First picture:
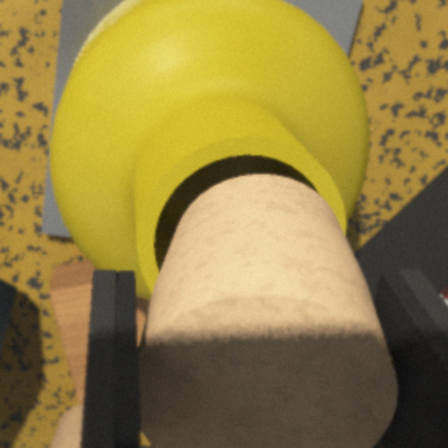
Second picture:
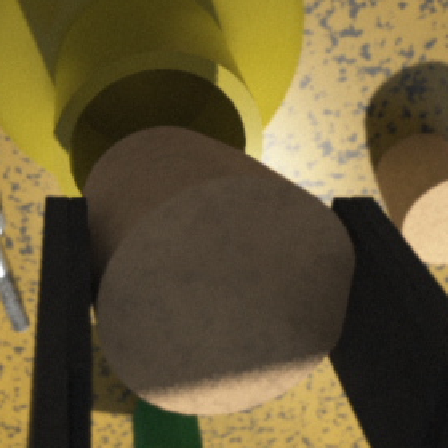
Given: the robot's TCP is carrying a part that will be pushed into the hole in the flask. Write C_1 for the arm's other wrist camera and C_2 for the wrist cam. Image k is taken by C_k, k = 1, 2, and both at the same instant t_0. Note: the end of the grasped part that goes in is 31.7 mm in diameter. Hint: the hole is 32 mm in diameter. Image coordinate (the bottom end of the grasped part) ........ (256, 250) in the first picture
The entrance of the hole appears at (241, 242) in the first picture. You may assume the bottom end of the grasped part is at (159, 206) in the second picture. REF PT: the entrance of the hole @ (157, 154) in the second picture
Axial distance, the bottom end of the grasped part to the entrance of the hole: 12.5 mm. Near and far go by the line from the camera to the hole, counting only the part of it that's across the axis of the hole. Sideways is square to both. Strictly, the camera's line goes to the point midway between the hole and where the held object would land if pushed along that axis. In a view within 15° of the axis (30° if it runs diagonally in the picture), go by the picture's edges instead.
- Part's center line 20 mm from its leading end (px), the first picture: (257, 324)
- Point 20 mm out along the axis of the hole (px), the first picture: (259, 287)
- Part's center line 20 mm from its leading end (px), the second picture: (192, 253)
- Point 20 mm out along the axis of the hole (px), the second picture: (168, 213)
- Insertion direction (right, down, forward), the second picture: [0.00, -0.61, 0.79]
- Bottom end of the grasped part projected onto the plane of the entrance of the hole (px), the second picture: (153, 170)
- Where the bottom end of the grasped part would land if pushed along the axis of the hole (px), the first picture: (244, 225)
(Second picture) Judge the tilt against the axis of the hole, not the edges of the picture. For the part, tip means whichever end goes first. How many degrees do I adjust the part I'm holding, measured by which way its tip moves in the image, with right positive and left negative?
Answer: 10.0°
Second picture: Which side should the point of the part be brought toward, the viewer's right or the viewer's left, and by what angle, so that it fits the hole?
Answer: The viewer's right, 10.0°
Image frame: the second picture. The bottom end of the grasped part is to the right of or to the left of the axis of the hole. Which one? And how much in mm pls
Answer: Left, 1.1 mm
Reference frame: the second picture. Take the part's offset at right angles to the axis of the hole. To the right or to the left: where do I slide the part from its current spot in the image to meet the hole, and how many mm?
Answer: To the right, 1.1 mm
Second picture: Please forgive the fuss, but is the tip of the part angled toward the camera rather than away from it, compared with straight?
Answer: No
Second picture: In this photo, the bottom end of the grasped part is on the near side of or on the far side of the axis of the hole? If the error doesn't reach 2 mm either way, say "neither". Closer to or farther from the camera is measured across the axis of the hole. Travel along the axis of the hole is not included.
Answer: Far side
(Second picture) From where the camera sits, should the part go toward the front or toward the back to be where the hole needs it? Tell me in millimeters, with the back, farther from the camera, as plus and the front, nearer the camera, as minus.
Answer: -3.1 mm
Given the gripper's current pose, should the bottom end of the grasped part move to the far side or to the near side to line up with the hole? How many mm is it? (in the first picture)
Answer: Far side, 2.7 mm
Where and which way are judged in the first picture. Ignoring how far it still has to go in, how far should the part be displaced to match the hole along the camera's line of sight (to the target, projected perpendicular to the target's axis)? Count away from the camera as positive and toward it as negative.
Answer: +2.7 mm
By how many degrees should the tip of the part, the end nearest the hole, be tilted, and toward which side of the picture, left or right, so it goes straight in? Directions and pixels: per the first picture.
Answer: 11.8° to the left
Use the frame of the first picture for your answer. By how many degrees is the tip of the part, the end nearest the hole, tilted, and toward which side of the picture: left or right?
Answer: 11.8° to the right
